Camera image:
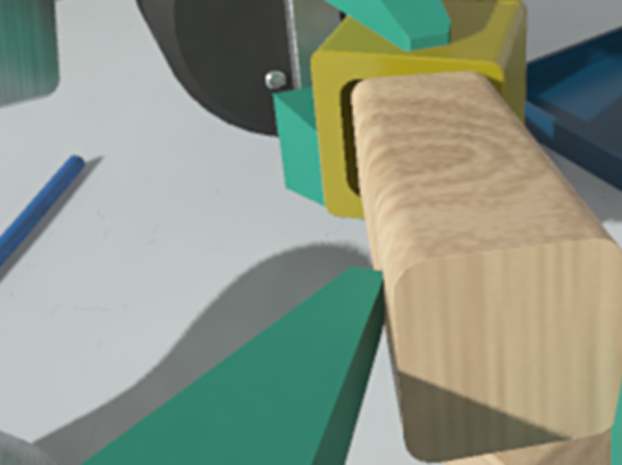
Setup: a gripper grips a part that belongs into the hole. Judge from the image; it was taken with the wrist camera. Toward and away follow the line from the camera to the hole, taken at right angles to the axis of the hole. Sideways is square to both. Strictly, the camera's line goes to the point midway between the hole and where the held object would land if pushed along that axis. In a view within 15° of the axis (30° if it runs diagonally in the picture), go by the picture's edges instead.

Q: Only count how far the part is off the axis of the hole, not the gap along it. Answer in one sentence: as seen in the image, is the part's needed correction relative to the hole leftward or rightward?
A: Its needed correction is leftward.

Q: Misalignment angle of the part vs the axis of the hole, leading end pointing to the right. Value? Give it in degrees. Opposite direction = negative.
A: -14

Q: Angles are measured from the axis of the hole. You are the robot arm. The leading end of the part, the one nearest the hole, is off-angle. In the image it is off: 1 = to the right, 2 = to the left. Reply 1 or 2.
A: 2

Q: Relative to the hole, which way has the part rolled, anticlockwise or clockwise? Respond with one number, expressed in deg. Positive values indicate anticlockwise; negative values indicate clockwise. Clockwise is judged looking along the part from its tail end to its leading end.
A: 2

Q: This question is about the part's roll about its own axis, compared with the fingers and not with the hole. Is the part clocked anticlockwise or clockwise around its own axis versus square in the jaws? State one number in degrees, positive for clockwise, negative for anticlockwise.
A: -9

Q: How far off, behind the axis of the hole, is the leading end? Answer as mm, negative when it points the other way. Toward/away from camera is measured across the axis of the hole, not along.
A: -6

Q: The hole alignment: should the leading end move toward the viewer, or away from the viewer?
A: Away

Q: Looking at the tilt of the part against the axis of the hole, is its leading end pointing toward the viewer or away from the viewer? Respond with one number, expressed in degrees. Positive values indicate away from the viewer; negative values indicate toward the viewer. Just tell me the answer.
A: 17
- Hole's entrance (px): (409, 144)
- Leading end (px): (425, 139)
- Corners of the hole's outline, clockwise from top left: (337, 77), (477, 86), (477, 208), (347, 198)
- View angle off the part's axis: 19°
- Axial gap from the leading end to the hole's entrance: 6 mm
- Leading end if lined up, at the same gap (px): (402, 158)
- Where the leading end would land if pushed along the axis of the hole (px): (431, 126)
